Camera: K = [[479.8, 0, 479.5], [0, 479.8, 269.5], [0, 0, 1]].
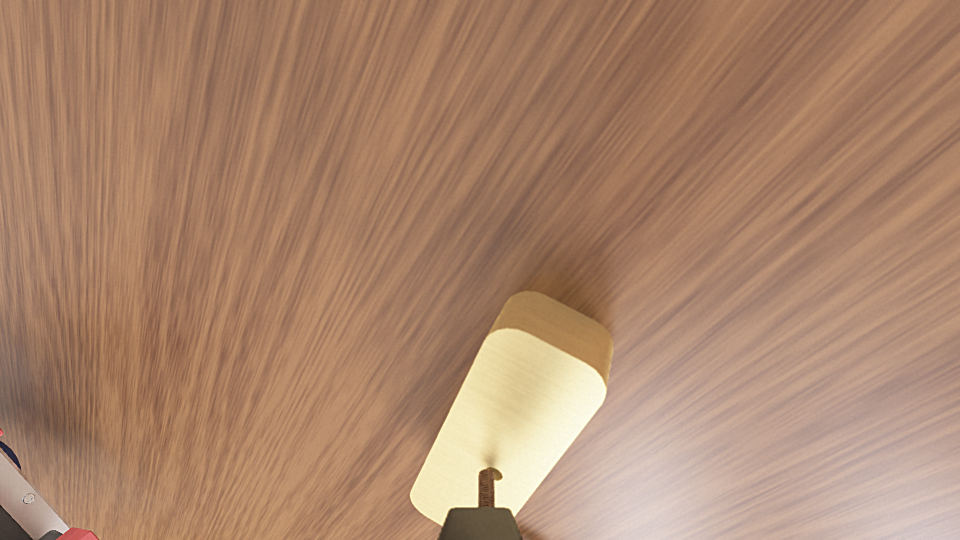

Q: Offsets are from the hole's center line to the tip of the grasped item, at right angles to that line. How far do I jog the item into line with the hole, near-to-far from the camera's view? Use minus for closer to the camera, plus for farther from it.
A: +1.1 mm

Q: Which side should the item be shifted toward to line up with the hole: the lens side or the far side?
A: the far side

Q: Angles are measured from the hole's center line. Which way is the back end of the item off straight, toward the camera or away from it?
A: Toward the camera, by 5°.

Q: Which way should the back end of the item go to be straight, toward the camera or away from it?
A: Away from the camera, by 5°.

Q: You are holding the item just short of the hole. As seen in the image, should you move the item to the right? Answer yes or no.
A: Yes

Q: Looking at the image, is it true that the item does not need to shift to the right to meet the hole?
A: No

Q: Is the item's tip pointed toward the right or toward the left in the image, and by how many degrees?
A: Toward the left, 18°
